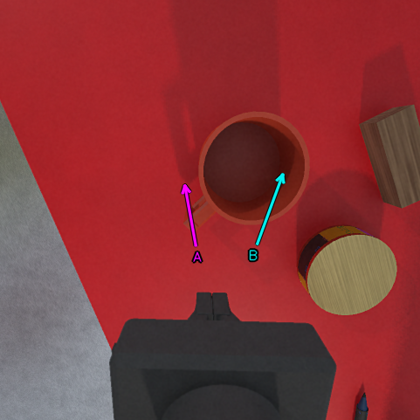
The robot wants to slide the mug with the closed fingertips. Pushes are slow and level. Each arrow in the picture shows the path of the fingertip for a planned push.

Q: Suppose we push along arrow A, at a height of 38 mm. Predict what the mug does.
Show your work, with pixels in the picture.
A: The push goes from [195, 245] to [184, 185].
In the picture, it goes mostly up.
The center of mass is at [240, 171].
The push's line passes left of the center of mass.
Pushing up, left of the center of mass, turns it clockwise.
Answer: It slides, and turns clockwise by about 30° (seen from above).
